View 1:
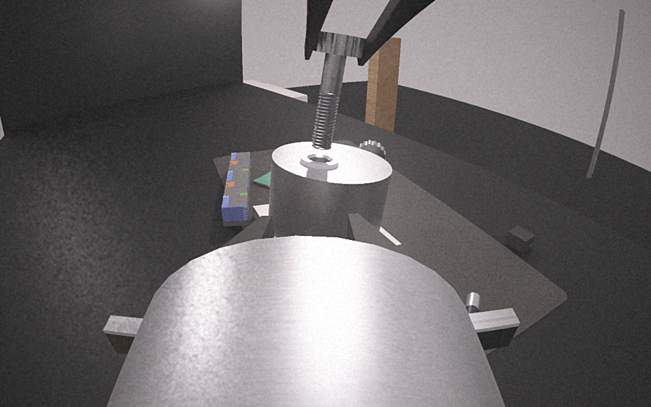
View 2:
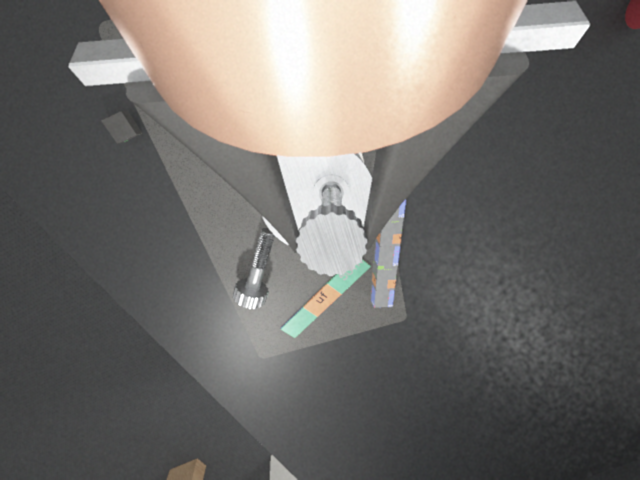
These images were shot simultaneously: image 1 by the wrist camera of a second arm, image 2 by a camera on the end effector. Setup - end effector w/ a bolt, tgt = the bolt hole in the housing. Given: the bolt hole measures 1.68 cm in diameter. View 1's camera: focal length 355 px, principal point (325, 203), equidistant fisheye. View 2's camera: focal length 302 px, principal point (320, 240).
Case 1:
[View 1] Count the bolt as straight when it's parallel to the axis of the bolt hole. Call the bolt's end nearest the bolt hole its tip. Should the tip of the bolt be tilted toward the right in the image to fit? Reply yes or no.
yes

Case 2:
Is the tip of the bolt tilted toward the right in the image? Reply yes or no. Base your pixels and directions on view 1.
no

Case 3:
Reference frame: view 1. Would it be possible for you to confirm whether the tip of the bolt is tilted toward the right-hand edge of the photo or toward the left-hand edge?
It is tilted toward the left-hand edge.
